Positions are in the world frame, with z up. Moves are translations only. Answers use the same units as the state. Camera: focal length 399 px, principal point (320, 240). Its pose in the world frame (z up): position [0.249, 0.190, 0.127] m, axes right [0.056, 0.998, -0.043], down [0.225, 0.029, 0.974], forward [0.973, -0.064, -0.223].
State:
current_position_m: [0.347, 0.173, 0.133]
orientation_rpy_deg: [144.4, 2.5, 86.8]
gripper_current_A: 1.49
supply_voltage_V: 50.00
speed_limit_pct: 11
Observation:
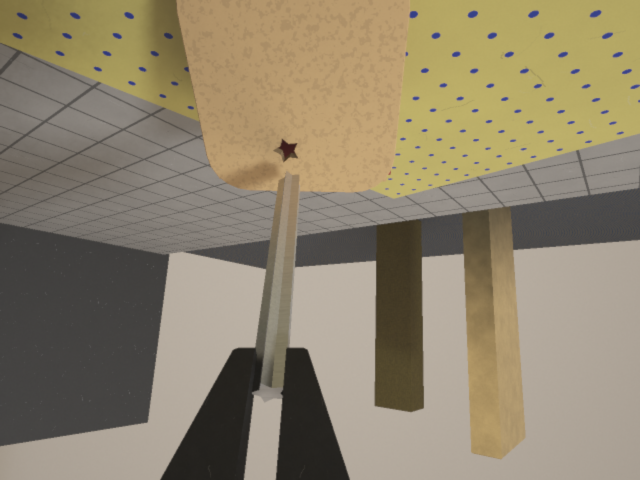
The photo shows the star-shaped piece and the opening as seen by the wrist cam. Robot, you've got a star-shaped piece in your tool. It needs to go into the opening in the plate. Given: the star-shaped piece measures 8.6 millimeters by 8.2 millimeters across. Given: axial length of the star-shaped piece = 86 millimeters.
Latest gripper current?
1.49 A
